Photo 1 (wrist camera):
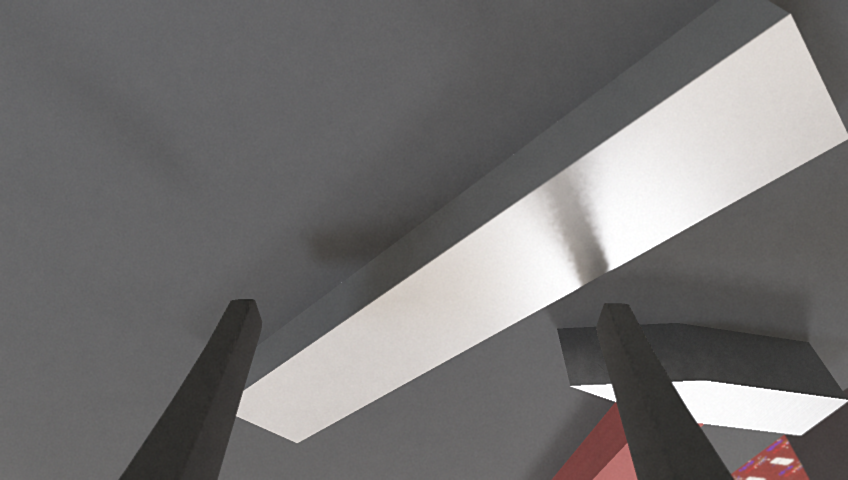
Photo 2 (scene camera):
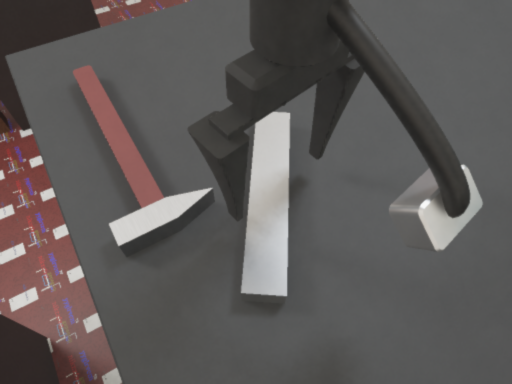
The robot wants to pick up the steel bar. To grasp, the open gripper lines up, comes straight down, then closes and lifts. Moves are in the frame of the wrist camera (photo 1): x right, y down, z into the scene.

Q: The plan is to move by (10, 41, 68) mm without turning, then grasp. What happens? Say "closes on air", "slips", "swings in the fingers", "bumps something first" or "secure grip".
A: bumps something first

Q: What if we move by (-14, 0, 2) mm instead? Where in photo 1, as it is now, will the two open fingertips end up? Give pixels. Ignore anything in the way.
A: (213, 310) and (549, 313)

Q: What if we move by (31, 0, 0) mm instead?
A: (366, 311) and (708, 315)
